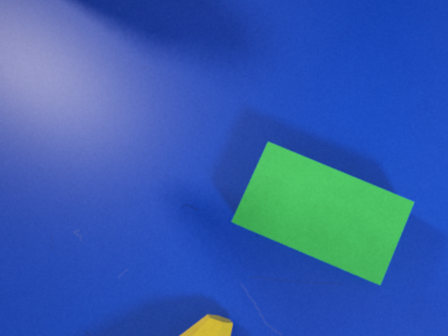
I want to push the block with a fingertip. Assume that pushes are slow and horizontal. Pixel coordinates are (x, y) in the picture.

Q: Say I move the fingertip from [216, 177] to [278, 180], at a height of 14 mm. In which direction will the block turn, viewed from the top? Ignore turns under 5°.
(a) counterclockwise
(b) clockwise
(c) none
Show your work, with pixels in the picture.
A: In the picture, it goes mostly right.
The center of mass is at [324, 215].
The push's line passes above the center of mass.
Pushing right, above the center of mass, turns it clockwise.
Answer: b
